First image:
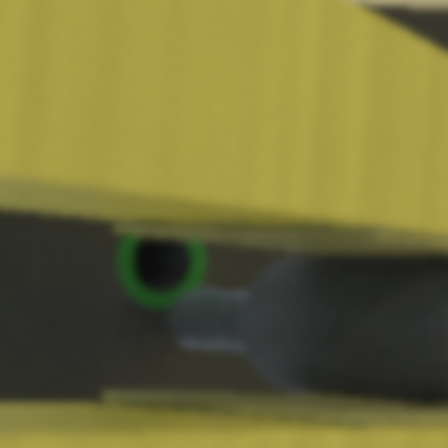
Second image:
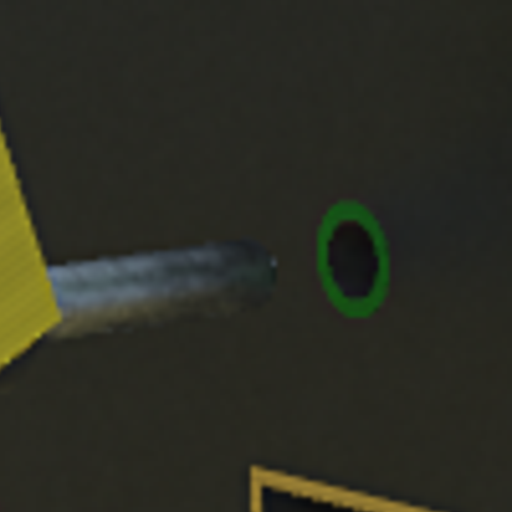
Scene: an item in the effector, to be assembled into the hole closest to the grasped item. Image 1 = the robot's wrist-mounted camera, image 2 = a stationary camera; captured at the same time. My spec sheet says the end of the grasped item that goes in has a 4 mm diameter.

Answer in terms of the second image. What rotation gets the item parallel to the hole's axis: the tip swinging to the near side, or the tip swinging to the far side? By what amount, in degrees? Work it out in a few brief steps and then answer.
If it were straight, the item would be seen about 54° from end-on
It's seen about 54° from end-on
Its tail end leans 54 - 54 = 0°
=> 0°
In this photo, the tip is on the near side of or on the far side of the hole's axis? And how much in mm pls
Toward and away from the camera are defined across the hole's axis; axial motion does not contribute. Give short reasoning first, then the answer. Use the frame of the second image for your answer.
The second image: tip at [261, 272], hole at [353, 259]
The first image: tip at [192, 318], hole at [161, 261]
Let g be the gap along the axis, d the offset away from the second image's camera, and s the offset downward in the second image
s ≈ -0.1 mm
In the second image it looks 5.2 mm out along the axis: 0.8 g + 0.6 d = 5.2
In the first image it looks 4.0 mm across the axis (down is positive): 0.98 d - 0.21 s = 4.0
Solving: g = 3.5 mm, d = 4.1 mm
=> 4.1 mm to the far side
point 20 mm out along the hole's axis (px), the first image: [281, 257]
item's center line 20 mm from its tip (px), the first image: [318, 324]
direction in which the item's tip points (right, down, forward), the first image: [-0.52, 0.06, 0.85]
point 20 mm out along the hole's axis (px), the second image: [58, 304]
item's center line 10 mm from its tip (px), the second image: [114, 294]
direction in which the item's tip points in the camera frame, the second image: [0.73, -0.07, 0.68]
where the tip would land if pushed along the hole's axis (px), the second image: [309, 265]
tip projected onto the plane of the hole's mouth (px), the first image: [173, 318]
